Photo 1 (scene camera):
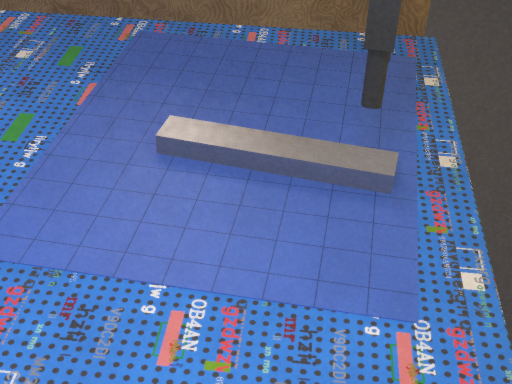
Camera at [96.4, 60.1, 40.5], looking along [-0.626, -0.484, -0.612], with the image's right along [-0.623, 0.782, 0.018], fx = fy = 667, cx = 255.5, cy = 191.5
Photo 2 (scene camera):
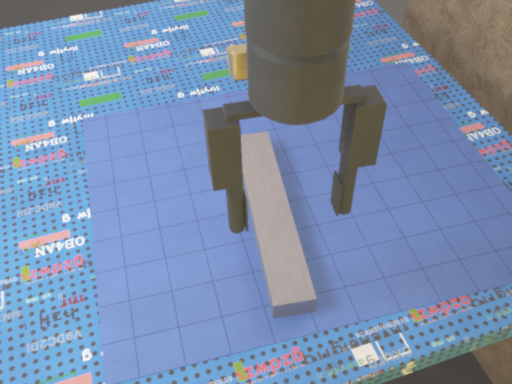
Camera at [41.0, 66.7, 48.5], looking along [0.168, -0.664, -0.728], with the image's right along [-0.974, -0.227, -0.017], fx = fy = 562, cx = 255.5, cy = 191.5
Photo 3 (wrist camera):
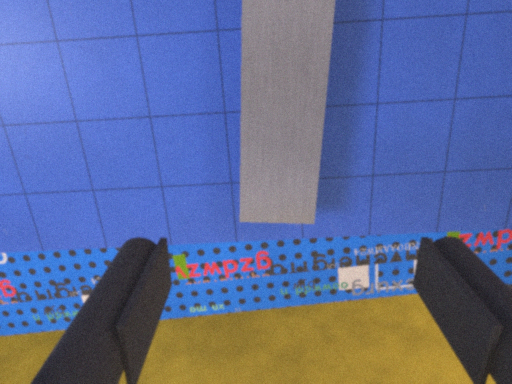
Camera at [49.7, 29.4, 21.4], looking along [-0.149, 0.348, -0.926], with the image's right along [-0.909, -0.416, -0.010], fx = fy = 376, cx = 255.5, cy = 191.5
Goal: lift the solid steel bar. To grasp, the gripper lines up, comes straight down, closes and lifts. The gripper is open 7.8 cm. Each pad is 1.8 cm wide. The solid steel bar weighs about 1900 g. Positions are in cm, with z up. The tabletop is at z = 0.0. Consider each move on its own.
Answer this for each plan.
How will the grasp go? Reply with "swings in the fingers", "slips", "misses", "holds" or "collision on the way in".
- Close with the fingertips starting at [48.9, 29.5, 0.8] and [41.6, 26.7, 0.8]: collision on the way in
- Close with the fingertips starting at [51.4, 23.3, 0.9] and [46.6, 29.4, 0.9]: collision on the way in
